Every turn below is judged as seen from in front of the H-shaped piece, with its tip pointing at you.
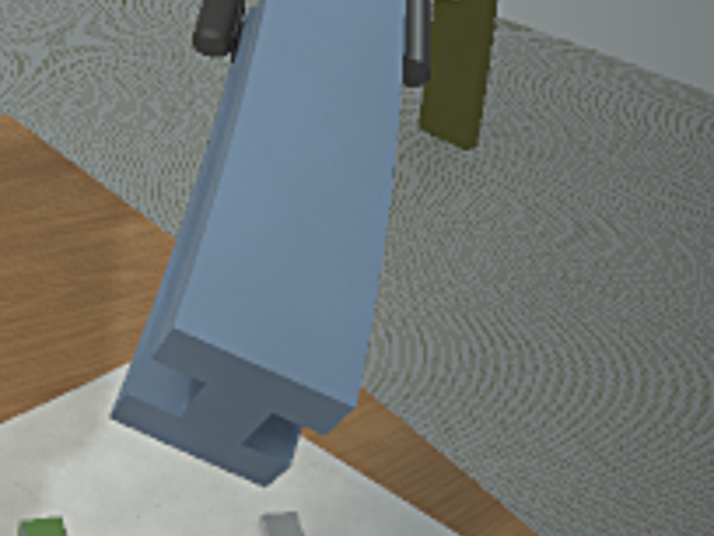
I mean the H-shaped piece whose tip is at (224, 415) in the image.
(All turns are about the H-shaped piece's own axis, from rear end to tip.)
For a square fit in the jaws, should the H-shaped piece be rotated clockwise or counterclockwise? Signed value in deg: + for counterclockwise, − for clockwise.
17
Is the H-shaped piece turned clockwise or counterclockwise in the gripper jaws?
Clockwise
